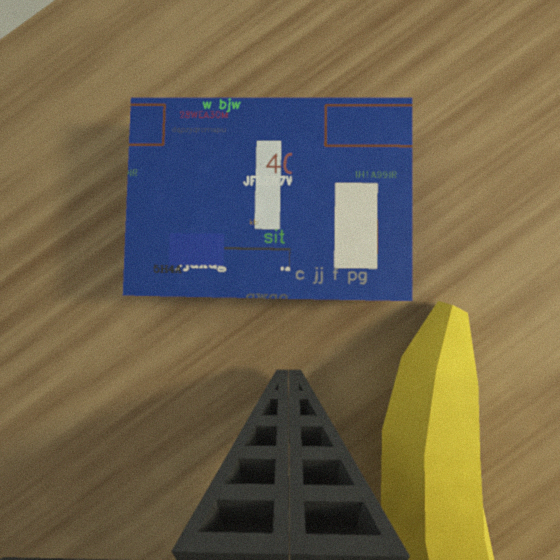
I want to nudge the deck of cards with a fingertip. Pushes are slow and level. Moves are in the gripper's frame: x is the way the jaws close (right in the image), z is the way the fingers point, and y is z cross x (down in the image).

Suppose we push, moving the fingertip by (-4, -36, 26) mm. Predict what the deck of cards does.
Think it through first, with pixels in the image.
The push goes from (288, 381) to (276, 260).
In the image, it goes mostly up.
The center of mass is at (269, 204).
The push's line passes through the center of mass.
Pushing up, through the center of mass, slides it with almost no turn.
Answer: It slides along with almost no turn.

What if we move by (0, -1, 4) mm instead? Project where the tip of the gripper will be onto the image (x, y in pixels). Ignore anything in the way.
(289, 371)
